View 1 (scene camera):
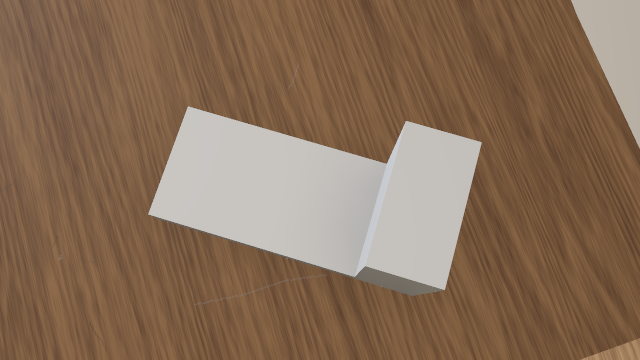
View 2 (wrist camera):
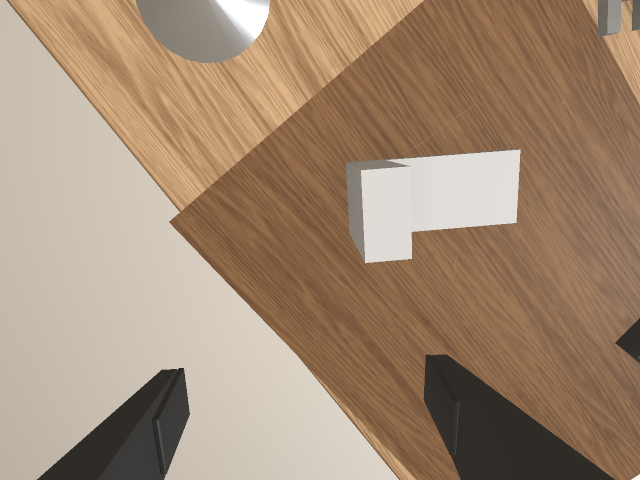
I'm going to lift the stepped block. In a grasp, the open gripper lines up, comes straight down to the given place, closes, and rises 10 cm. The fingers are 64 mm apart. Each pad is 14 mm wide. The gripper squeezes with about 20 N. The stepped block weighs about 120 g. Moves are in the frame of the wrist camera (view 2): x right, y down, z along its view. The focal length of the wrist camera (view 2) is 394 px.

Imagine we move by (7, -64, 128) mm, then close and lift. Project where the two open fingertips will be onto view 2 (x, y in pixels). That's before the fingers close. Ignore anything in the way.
(271, 200) and (378, 196)

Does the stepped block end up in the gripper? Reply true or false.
false
